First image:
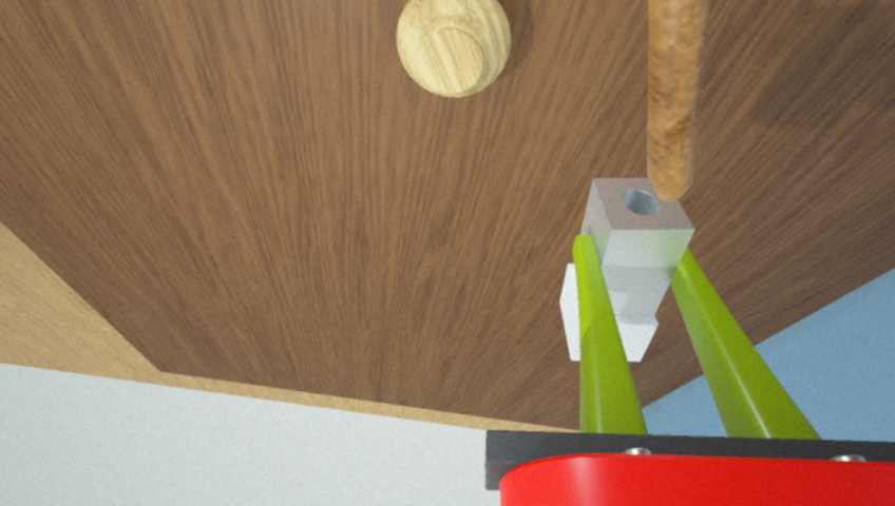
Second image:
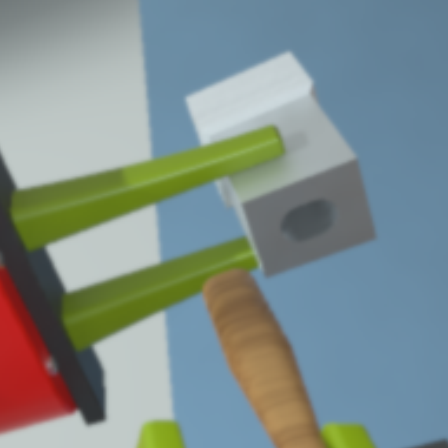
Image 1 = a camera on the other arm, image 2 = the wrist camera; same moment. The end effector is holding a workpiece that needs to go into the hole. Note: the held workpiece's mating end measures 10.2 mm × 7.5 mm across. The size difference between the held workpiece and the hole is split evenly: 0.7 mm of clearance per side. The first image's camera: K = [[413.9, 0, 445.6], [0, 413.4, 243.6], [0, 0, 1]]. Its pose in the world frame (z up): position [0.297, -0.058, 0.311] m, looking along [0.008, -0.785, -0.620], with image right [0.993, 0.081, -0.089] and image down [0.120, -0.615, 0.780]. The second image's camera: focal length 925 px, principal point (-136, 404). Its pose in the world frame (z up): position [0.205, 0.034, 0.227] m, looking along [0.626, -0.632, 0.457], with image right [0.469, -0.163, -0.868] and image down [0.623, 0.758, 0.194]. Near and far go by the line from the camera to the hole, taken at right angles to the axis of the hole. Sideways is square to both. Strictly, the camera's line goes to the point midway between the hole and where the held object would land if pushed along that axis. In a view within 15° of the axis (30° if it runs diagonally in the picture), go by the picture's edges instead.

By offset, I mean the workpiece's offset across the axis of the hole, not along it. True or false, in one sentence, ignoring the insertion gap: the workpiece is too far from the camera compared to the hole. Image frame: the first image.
False, it is not too far from the camera.
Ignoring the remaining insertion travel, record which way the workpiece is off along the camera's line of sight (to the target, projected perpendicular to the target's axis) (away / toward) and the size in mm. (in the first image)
Toward, 19.5 mm
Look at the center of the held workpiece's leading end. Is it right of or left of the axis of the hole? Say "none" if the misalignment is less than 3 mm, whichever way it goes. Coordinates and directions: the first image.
Right
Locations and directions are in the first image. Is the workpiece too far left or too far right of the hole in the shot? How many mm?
Right, 5.2 mm
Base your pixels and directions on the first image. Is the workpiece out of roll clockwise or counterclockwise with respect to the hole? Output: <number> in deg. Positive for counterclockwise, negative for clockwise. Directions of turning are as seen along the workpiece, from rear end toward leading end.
-2
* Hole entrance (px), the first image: (639, 201)
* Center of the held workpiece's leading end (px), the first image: (668, 192)
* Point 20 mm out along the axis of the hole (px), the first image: (662, 135)
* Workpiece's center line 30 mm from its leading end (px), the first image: (675, 47)
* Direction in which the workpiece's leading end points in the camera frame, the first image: [0.30, 0.72, 0.63]
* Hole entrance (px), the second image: (309, 221)
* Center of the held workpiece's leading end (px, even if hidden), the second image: (226, 283)
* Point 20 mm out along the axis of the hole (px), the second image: (336, 269)
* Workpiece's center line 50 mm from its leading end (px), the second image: (270, 380)
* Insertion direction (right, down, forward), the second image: [0.10, -0.62, 0.77]
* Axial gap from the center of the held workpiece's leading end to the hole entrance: 17.6 mm
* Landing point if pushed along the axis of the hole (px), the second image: (210, 240)
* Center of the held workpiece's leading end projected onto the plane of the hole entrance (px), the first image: (645, 252)
